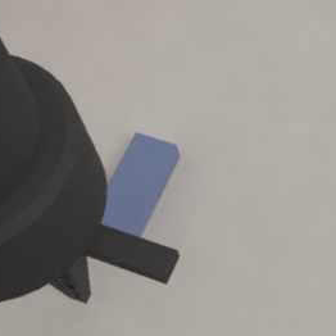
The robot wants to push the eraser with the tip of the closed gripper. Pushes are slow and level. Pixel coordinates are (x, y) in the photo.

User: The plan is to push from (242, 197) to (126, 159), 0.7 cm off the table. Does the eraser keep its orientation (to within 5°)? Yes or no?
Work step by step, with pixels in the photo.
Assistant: In the photo, it goes mostly left.
The center of mass is at (134, 191).
The push's line passes above the center of mass.
Pushing left, above the center of mass, turns it counterclockwise.
Answer: No
